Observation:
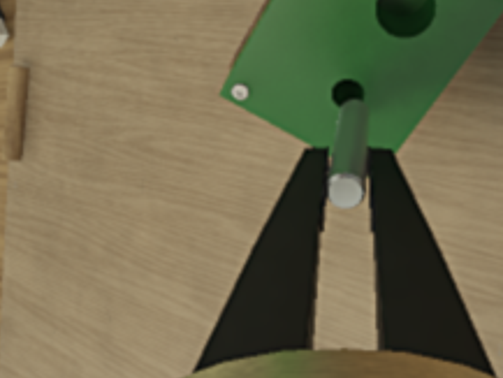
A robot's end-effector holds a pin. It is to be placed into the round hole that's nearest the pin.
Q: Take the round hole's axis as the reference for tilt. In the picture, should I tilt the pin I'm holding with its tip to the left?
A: Yes

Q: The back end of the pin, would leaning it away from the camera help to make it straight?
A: Yes

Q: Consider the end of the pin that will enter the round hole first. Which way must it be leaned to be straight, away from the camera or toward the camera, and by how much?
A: Toward the camera, 4°

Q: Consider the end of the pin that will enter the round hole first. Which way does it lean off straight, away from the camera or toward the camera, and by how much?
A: Away from the camera, 4°

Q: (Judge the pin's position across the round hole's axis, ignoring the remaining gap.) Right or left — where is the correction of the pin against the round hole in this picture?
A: Left

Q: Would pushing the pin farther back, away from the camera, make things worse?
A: Yes

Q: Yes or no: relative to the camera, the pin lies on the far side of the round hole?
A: Yes
